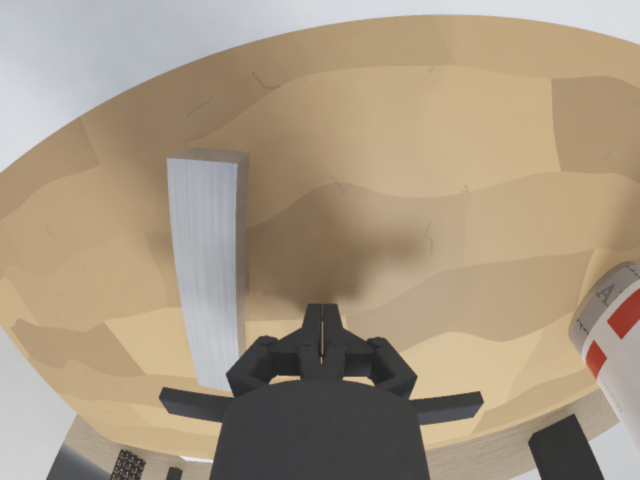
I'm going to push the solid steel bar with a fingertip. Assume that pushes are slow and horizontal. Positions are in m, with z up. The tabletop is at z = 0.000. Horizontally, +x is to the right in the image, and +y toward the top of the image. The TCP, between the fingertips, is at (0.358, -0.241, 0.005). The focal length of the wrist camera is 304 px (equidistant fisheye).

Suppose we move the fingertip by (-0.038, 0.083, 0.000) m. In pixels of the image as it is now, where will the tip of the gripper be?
(212, 127)

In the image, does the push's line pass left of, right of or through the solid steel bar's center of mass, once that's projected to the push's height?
Right of it

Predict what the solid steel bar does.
It slides, and turns counterclockwise by about 15° (seen from above).

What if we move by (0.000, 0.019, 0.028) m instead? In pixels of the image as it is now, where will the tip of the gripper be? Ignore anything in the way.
(322, 330)
